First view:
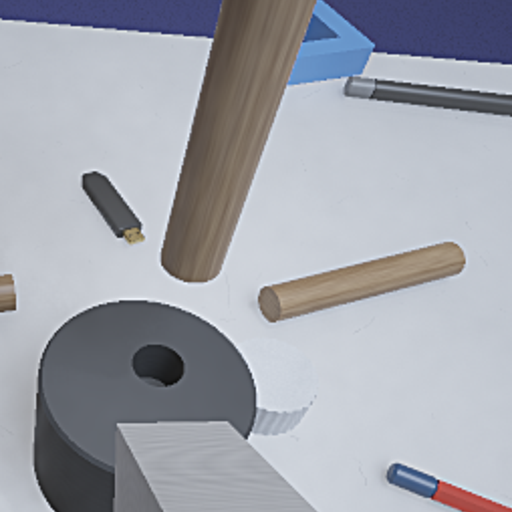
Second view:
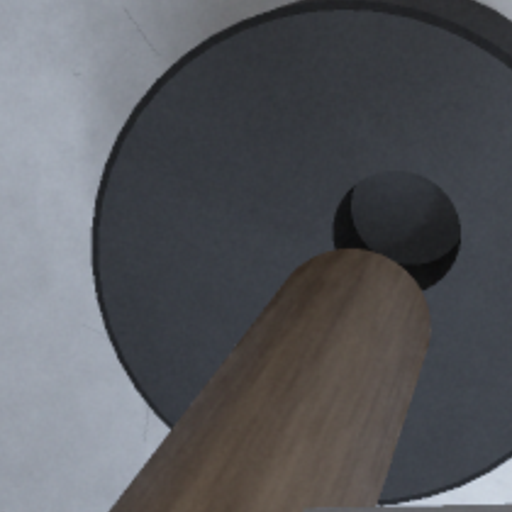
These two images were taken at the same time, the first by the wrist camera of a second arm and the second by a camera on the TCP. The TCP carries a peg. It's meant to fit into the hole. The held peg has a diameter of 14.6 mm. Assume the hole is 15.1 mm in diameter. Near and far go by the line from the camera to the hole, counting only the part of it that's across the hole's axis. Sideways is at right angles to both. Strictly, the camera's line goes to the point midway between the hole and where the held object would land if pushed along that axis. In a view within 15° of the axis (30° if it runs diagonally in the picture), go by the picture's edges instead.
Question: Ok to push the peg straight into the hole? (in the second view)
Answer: Yes. It's lined up and straight, so guide it straight in.
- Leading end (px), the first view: (190, 260)
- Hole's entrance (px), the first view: (158, 365)
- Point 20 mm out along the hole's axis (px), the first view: (171, 320)
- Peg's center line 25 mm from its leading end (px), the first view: (216, 175)
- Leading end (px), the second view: (351, 325)
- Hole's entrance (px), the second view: (396, 233)
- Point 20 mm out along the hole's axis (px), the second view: (378, 270)
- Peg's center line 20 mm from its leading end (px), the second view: (319, 387)
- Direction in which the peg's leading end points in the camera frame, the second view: [-0.04, -0.21, 0.98]
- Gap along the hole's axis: 43 mm
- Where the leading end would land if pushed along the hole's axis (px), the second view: (397, 235)
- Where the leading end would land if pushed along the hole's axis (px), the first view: (158, 365)
